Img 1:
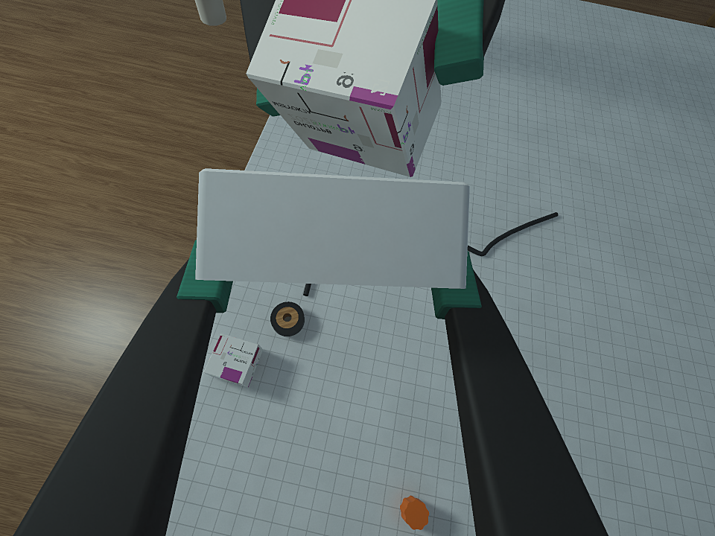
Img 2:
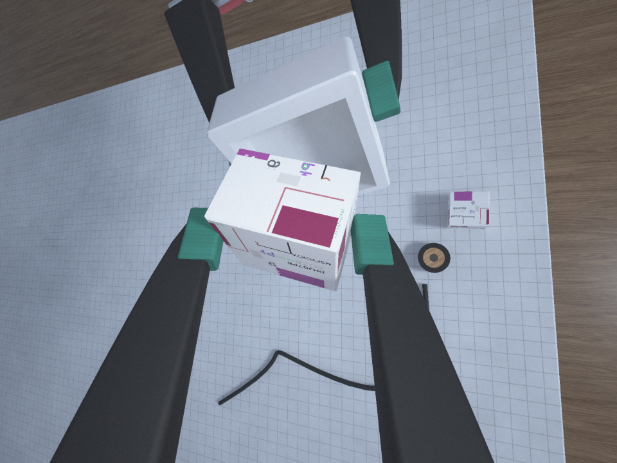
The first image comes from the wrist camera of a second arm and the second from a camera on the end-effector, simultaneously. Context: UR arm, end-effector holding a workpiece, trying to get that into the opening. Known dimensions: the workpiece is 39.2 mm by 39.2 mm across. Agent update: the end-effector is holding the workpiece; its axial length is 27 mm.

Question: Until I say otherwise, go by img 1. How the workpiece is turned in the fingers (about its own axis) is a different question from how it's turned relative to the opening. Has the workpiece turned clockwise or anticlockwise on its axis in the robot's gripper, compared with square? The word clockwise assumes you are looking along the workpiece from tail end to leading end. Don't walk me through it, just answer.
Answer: Anticlockwise

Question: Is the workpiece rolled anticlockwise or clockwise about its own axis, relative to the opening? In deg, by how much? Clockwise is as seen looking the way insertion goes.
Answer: 20° clockwise

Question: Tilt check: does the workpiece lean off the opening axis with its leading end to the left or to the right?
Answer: Left

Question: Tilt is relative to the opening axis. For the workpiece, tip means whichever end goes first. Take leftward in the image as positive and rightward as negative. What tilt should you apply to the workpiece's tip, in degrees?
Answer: -19°

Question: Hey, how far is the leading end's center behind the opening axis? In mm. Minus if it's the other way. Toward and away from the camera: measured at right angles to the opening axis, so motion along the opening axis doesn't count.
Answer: -5

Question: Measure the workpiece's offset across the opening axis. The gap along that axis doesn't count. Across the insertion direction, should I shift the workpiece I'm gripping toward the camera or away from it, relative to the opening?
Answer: I should shift it away from the camera.
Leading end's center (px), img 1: [339, 134]
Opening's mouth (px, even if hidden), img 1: [336, 201]
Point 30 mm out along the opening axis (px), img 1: [340, 101]
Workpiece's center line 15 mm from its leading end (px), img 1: [359, 85]
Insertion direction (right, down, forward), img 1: [-0.04, 1.00, 0.01]
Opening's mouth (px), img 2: [308, 166]
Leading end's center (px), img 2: [303, 194]
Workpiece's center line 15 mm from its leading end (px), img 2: [290, 229]
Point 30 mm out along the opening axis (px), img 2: [309, 226]
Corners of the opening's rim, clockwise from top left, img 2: [228, 143], [345, 97], [376, 185], [284, 211]
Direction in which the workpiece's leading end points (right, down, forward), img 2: [0.30, -0.86, 0.41]
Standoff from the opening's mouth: 18 mm
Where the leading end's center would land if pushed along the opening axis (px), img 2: [303, 159]
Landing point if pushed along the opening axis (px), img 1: [337, 198]
